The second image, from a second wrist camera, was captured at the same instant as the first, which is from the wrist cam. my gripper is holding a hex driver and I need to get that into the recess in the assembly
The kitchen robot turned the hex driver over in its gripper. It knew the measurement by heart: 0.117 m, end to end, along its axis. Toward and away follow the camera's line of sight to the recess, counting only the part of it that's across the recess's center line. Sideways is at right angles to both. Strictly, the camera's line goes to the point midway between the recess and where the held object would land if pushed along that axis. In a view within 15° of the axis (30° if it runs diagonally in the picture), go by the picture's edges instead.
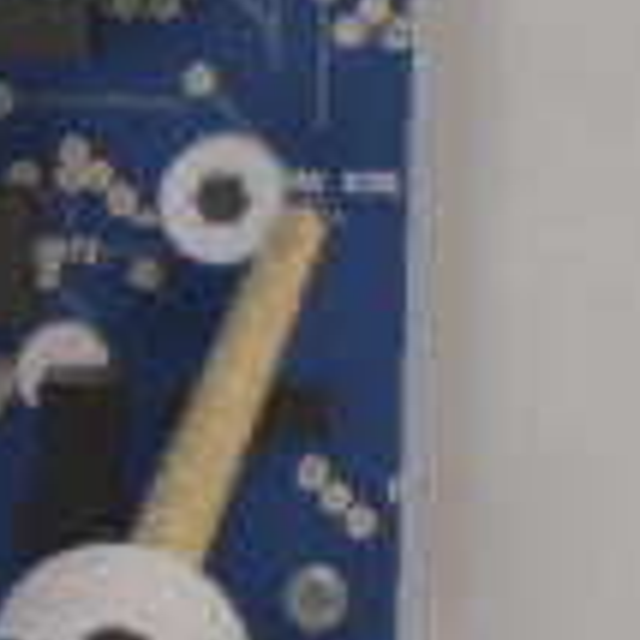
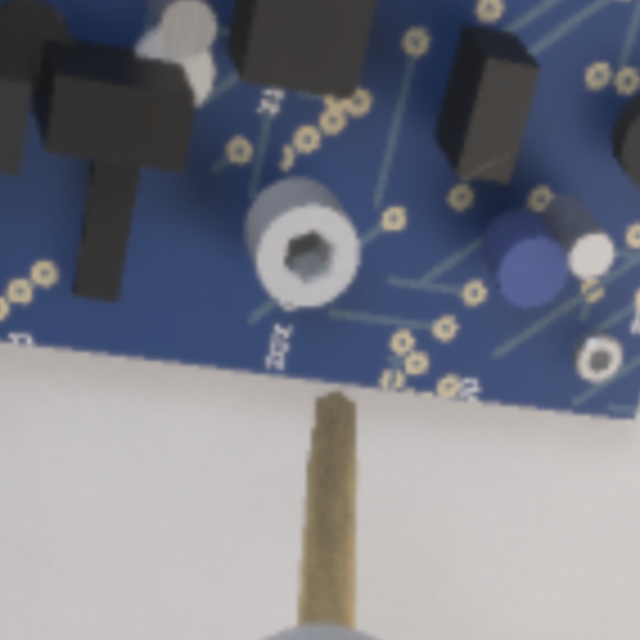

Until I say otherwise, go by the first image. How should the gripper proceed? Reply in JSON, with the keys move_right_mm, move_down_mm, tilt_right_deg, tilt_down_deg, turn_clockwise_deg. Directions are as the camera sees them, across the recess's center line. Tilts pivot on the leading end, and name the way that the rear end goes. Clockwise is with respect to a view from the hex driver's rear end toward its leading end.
{"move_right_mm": -5.3, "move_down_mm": 0.1, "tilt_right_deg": 7, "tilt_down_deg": -15, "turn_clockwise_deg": 3}
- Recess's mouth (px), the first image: (221, 201)
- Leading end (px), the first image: (297, 226)
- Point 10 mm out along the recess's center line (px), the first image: (211, 221)
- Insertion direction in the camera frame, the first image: [-0.10, 0.02, 0.99]
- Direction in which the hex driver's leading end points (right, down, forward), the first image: [0.02, -0.24, 0.97]
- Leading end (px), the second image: (334, 412)
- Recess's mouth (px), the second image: (308, 257)
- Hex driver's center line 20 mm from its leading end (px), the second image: (330, 515)
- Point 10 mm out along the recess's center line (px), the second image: (336, 317)
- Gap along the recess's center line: 14.0 mm
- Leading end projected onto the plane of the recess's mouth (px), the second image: (295, 324)
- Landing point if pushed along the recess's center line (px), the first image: (304, 199)
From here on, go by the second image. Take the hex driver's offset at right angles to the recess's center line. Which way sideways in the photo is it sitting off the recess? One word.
left
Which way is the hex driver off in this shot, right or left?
It's off to the left.
